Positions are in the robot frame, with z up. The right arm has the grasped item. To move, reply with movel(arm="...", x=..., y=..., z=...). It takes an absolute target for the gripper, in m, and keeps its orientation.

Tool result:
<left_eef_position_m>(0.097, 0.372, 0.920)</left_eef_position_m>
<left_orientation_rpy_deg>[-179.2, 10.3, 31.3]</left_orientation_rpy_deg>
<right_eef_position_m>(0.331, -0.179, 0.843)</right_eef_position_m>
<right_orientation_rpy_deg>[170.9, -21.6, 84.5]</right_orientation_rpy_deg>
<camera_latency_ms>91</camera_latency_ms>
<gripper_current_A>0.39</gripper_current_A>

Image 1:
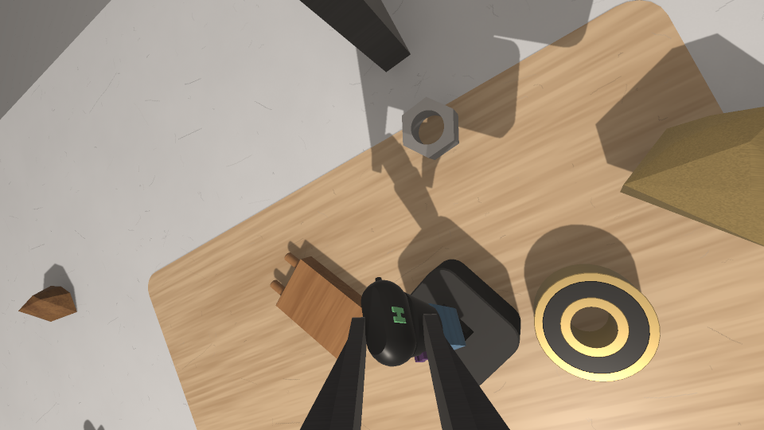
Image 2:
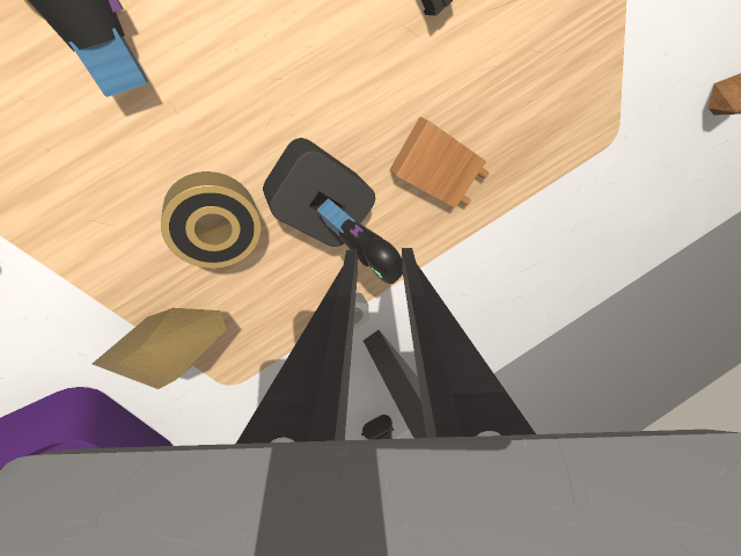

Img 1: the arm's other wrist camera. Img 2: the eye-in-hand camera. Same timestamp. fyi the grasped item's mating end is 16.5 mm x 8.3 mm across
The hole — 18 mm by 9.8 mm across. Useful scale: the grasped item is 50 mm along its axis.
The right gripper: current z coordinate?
0.843 m
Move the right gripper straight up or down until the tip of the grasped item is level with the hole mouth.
movel(arm="right", x=0.331, y=-0.179, z=0.838)
